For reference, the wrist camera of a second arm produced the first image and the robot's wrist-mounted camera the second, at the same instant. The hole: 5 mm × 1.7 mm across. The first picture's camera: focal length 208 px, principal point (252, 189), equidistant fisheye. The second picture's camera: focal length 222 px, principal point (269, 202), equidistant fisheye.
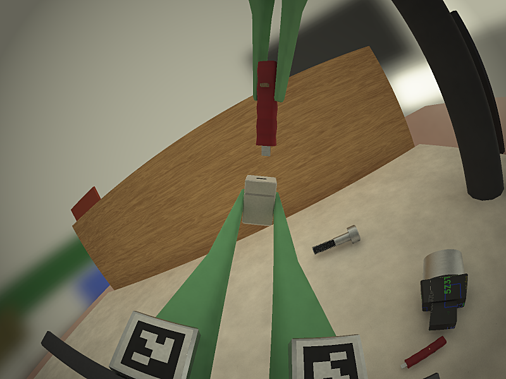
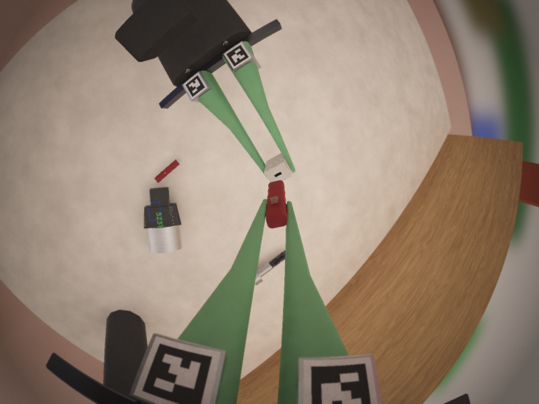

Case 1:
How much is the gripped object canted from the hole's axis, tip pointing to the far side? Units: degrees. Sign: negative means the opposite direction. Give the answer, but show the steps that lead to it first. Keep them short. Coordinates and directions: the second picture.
If it were straight, the gripped object would be seen about 25° from end-on
It's seen about 21° from end-on
Its tail end leans 25 - 21 = 4° to the near side, so its tip points to the far side
Answer: +4
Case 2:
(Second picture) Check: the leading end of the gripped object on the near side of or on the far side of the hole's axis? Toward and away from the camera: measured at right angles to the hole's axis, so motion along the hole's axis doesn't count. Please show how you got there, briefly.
The second picture: tip at (276, 183), hole at (278, 174)
The first picture: tip at (265, 155), hole at (261, 178)
Let g be the gap along the axis, d the offset away from the second picture's camera, and s the offset to the right in the second picture
s ≈ -0.7 mm
In the second picture it looks 5.7 mm out along the axis: 0.39 g + 0.92 d + 0.01 s = 5.7
In the first picture it looks 11.7 mm out along the axis: 0.97 g + 0.19 d + 0.13 s = 11.7
Solving: g = 11.9 mm, d = 1.1 mm
Answer: far side
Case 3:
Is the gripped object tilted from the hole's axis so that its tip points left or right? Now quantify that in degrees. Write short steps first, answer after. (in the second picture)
Tip at (276, 183)
30 mm back along its center line: (276, 203)
If it were straight, that would be at (274, 207)
The difference has a component of 1.4 px right
At about 1.91 px/mm, that's 1.4 / 1.91 = 0.7 mm
Its tail end leans asin(0.7 / 30) = 1° that way, so its tip points left
Answer: 1° left
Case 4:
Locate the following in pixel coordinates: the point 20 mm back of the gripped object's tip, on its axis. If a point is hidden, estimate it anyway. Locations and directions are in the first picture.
(266, 116)
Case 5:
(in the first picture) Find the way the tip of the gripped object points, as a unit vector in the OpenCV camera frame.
[-0.02, 0.94, 0.33]
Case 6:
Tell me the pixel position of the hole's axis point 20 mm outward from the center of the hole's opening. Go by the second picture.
(277, 187)
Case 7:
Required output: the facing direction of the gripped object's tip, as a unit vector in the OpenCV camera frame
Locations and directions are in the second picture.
[0.03, -0.43, 0.90]
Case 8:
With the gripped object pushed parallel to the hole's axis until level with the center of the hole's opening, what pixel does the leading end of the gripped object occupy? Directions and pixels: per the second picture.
(276, 176)
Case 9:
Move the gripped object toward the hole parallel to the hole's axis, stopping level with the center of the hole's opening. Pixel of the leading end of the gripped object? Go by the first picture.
(263, 178)
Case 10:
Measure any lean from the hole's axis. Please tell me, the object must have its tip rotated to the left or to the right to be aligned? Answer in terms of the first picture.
To the left.
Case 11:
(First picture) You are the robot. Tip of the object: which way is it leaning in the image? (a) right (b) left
a
